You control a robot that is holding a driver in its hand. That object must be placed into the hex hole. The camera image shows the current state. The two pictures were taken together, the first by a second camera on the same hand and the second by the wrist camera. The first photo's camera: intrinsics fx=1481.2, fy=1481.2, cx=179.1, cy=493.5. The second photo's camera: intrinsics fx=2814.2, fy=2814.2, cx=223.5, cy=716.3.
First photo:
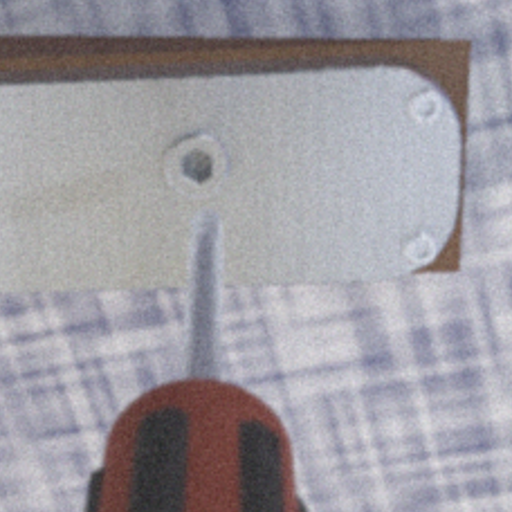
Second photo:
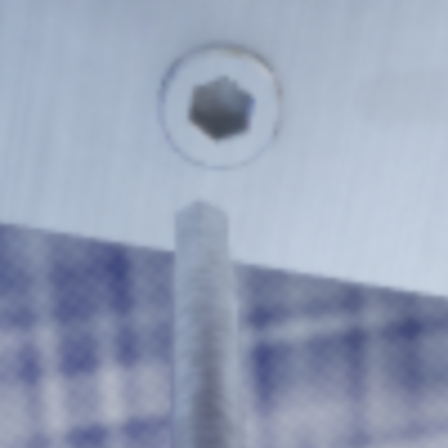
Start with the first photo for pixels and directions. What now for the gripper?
Roll the driver 10° clockwise, as seen from its tail end. Move the driver 1.7 mm left and 0.8 mm away from the camera. Then push it straight in.
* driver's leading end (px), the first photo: (206, 221)
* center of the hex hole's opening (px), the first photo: (196, 166)
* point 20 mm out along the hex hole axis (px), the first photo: (194, 213)
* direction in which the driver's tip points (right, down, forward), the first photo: [0.03, -0.50, 0.86]
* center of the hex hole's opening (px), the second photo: (220, 111)
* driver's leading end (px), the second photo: (200, 227)
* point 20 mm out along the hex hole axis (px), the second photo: (225, 198)
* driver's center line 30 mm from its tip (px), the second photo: (206, 400)
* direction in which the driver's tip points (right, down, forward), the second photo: [-0.02, -0.49, 0.87]
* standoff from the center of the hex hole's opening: 25.0 mm
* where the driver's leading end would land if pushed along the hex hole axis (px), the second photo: (196, 115)
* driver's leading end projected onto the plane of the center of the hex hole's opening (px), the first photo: (208, 162)

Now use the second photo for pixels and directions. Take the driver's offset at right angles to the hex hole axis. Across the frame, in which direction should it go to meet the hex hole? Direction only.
right

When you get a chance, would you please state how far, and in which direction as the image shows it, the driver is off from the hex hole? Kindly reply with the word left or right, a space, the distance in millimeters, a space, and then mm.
left 1.9 mm
